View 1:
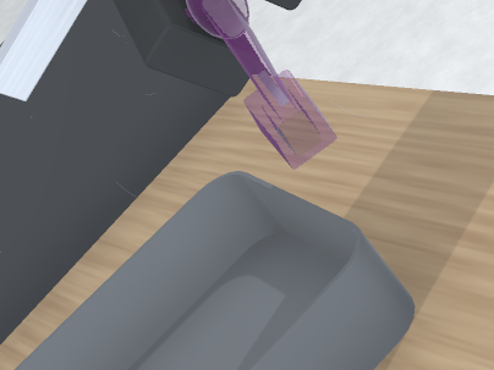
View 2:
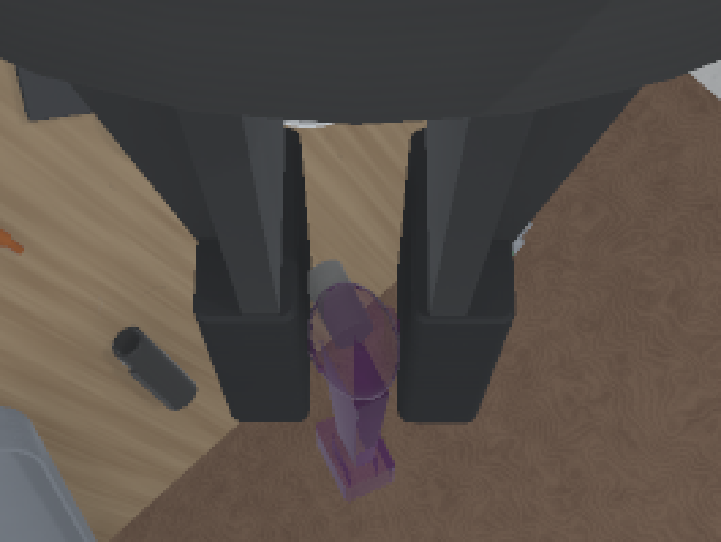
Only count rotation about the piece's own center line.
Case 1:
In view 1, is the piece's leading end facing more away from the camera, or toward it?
toward

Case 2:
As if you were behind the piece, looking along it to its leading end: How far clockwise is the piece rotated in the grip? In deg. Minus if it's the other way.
-26

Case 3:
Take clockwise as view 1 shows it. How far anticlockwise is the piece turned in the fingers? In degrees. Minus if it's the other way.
-26

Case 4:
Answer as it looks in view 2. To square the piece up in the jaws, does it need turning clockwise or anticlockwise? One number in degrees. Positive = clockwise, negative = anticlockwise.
26

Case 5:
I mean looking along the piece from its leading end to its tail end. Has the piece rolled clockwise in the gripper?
yes

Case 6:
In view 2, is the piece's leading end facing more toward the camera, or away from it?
away
